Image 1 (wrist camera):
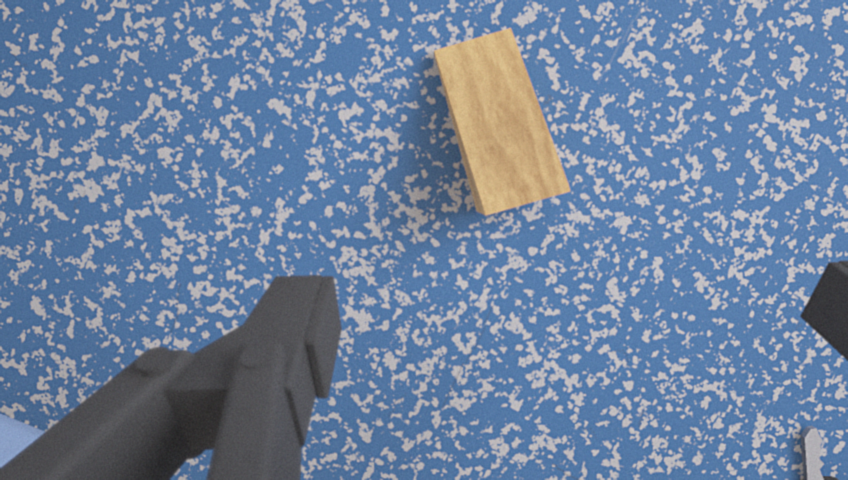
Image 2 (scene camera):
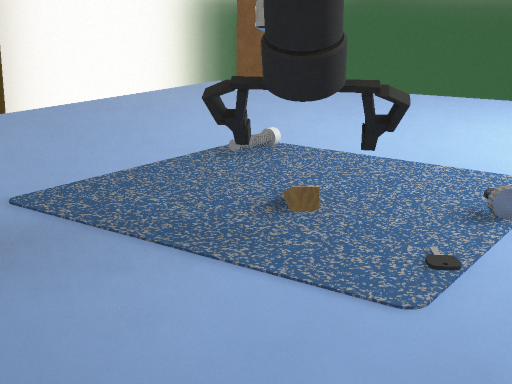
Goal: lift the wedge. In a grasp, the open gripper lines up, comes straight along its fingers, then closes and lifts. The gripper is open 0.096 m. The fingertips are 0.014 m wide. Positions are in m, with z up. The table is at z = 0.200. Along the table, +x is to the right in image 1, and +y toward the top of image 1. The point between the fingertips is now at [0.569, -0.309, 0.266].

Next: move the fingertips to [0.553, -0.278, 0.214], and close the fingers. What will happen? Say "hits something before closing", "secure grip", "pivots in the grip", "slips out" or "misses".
secure grip
